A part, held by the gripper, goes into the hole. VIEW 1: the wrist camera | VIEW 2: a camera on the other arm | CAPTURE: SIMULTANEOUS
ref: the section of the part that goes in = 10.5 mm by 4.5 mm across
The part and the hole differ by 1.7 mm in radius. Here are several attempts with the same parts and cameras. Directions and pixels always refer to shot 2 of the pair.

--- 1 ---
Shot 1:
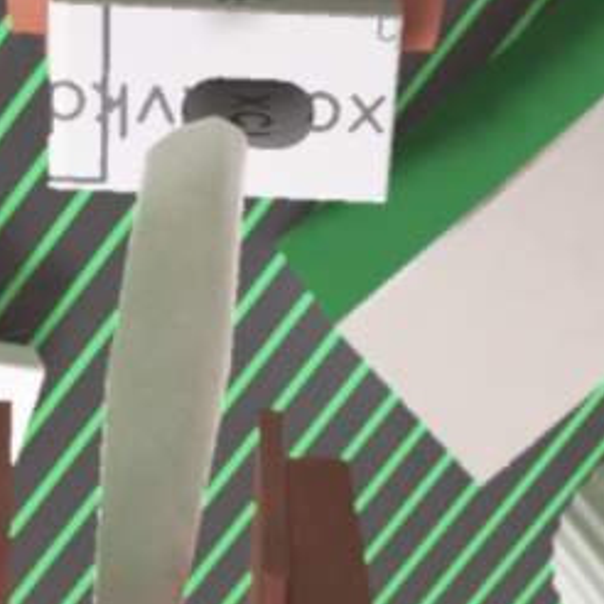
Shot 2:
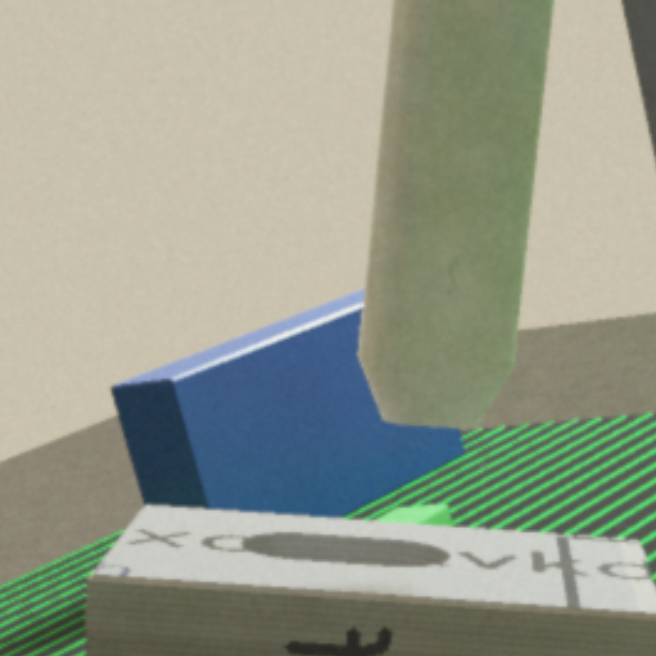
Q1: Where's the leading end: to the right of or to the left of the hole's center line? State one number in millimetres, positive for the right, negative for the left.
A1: 5.0
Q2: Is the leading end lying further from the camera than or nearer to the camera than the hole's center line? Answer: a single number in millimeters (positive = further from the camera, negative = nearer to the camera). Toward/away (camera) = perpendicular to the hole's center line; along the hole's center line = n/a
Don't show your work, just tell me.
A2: -1.7
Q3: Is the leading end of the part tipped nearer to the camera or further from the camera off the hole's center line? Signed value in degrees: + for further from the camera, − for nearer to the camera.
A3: -3
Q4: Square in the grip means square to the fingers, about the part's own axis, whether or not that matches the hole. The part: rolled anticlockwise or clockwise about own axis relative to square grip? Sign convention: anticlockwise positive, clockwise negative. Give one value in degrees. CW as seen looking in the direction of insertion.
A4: 23
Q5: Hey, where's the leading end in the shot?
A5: [430, 423]
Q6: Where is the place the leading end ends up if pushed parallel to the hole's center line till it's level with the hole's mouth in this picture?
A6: [421, 560]
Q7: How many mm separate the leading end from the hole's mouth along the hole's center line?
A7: 9.1 mm

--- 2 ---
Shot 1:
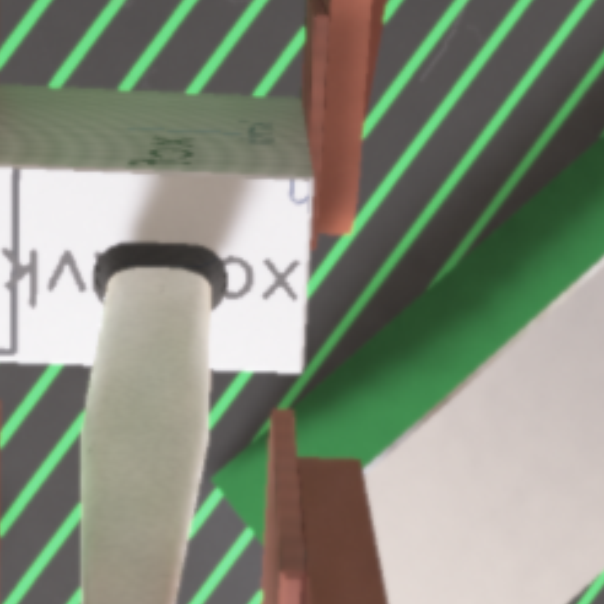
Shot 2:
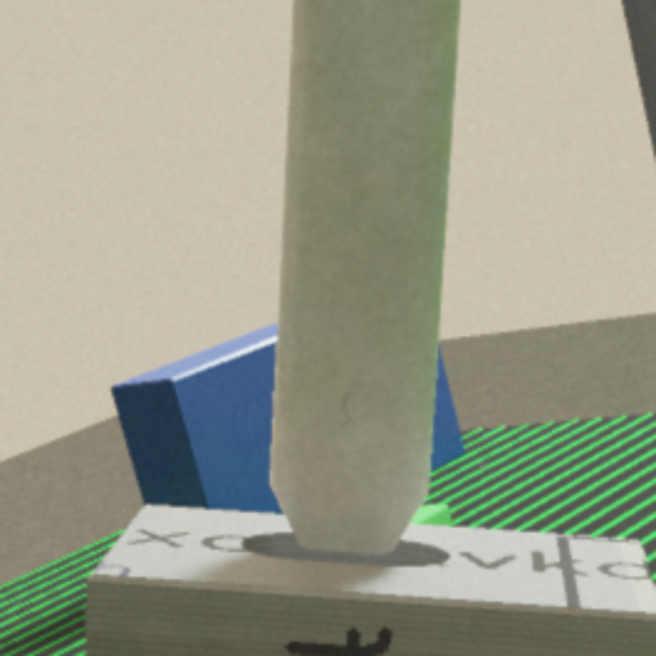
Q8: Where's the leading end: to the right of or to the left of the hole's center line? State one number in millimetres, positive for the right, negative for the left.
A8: 0.0
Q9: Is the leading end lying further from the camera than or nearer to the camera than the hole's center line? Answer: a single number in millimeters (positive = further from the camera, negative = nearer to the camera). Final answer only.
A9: 0.0
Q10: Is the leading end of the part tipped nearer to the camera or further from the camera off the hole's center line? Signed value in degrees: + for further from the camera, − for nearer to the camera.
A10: 0
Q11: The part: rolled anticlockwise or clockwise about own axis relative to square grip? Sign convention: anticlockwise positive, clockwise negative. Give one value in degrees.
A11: 0
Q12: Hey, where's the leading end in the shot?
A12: [345, 547]
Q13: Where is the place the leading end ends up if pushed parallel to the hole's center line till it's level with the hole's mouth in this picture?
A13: [345, 549]
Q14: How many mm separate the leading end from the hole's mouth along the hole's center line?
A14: 0.1 mm

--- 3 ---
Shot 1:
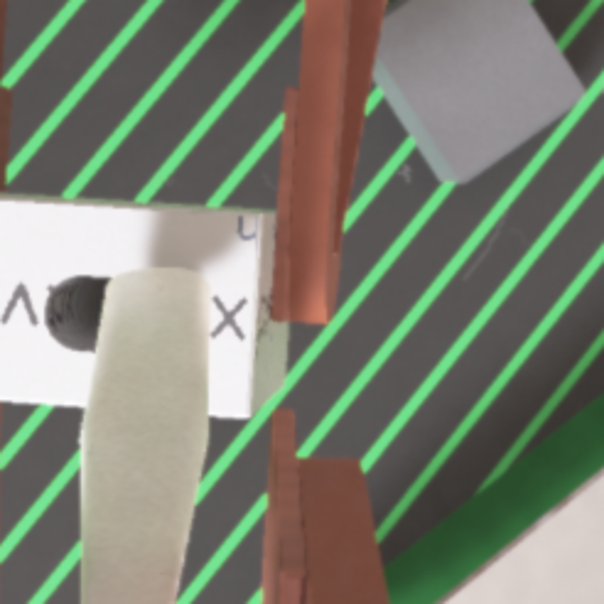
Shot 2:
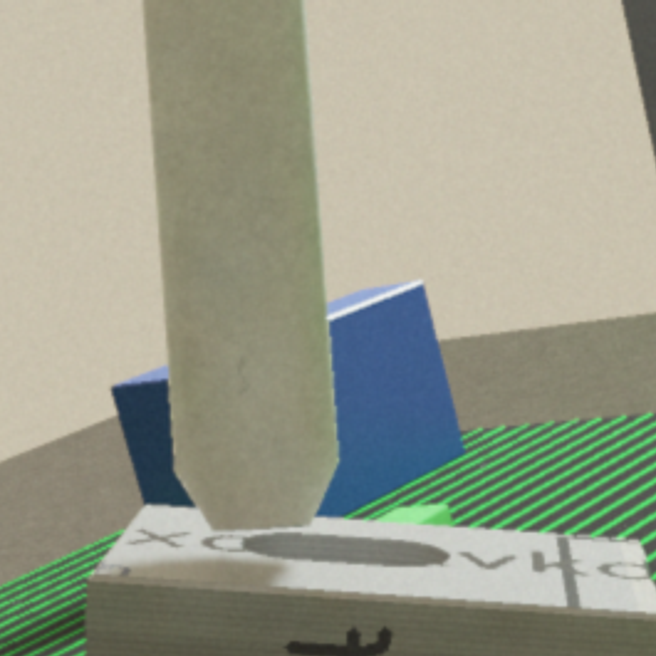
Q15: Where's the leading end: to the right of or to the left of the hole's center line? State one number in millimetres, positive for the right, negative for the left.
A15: -5.5
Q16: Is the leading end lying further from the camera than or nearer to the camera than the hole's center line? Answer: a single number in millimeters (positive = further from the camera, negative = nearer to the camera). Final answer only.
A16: -3.7
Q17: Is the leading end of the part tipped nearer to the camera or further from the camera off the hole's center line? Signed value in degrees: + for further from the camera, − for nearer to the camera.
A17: -16
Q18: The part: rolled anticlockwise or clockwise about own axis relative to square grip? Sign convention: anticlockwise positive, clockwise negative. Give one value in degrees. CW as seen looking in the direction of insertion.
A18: 3
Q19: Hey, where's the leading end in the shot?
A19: [261, 528]
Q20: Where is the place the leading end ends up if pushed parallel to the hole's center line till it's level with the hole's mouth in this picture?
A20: [260, 557]
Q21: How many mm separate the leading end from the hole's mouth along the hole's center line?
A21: 1.9 mm

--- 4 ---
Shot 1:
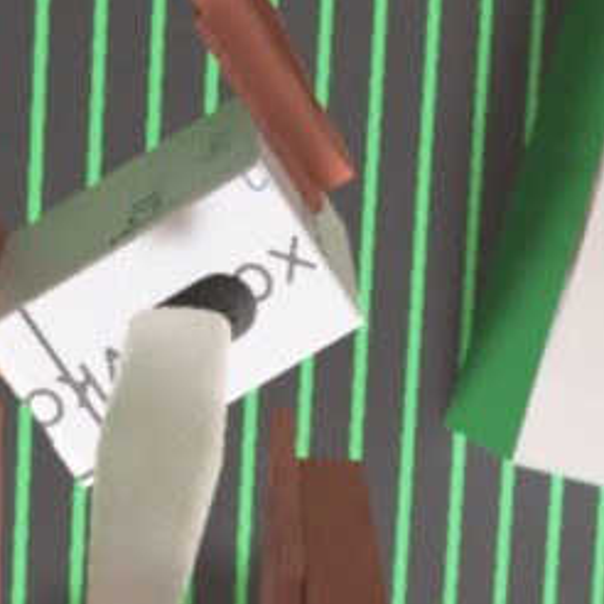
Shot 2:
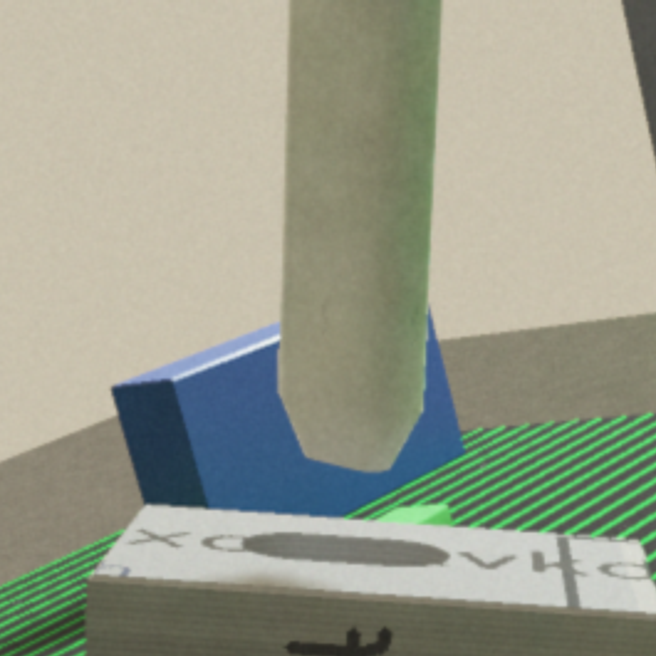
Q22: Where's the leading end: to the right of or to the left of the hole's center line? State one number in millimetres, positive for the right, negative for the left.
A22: -0.2
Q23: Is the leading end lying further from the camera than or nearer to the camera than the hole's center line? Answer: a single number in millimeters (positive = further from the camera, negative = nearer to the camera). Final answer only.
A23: -2.9
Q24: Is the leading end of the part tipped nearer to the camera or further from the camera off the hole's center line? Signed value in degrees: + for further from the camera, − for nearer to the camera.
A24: 4
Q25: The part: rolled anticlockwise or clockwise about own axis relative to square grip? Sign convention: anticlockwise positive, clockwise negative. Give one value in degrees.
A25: 0
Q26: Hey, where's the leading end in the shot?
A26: [347, 460]
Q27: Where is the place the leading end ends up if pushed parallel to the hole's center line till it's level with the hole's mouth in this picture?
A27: [341, 559]
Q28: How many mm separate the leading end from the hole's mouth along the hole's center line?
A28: 6.5 mm
